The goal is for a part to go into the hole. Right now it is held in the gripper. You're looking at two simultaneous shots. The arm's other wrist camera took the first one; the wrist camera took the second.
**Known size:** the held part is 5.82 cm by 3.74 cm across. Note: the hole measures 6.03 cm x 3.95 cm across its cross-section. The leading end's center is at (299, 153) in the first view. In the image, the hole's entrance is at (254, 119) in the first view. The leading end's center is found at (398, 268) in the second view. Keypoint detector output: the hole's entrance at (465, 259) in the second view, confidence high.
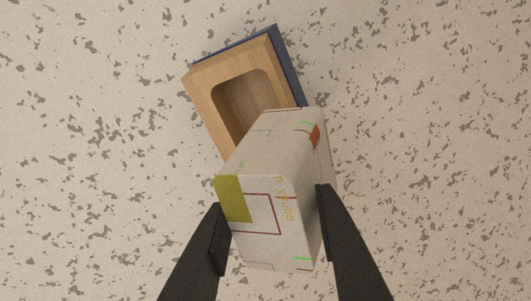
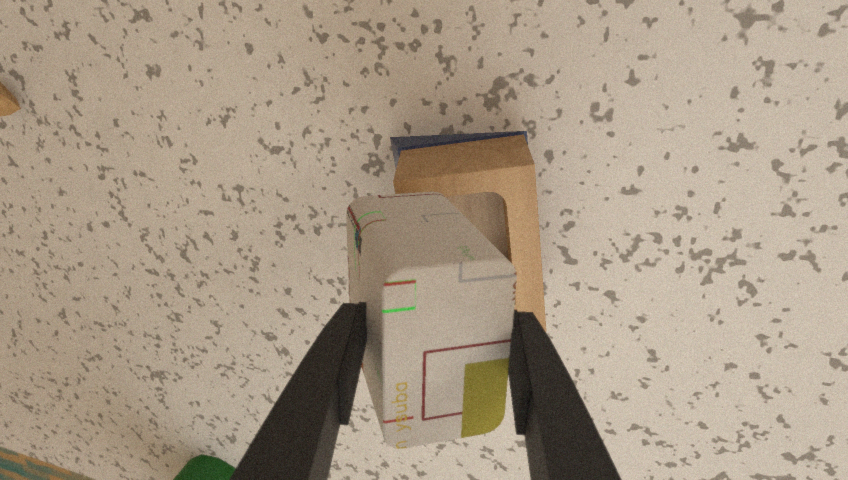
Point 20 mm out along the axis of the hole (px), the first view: (251, 131)
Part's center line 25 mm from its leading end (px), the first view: (287, 179)
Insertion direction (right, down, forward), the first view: [0.05, -0.44, 0.89]
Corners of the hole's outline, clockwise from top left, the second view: (409, 201), (505, 189), (517, 313), (430, 322)
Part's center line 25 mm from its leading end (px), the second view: (415, 299)
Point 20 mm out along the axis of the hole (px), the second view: (466, 283)
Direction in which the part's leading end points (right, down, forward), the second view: [-0.27, -0.37, 0.89]
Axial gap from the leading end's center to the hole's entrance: 33.8 mm
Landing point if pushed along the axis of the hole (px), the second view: (405, 229)
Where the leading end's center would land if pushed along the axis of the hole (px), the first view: (297, 129)
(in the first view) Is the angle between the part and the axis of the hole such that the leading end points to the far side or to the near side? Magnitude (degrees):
9° to the near side
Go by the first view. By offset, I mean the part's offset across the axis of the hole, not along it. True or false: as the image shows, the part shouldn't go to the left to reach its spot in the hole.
False
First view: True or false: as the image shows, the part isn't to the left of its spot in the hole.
True
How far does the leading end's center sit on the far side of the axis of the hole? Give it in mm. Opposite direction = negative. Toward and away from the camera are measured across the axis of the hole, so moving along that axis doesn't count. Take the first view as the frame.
6.0
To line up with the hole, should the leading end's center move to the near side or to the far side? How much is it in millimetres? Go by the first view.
6.0 mm to the near side
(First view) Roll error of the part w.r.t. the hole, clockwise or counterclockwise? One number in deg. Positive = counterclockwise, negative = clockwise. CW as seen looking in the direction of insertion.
-10
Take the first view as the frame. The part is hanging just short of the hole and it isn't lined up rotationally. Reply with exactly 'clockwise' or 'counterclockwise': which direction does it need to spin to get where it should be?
counterclockwise
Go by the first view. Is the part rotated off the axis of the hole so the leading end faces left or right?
Right
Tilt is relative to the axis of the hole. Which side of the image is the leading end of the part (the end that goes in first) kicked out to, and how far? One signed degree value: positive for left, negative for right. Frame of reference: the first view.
-16°
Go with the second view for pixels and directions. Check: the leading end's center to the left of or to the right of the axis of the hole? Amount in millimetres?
26.6 mm left
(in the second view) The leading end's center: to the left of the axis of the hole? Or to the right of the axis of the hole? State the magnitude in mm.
26.6 mm left
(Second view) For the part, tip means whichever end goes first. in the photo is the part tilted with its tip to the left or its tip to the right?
left
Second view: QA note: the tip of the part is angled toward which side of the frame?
Left
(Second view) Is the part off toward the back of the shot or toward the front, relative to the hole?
Toward the front
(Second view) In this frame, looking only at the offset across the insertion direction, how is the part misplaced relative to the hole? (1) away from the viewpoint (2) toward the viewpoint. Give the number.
2
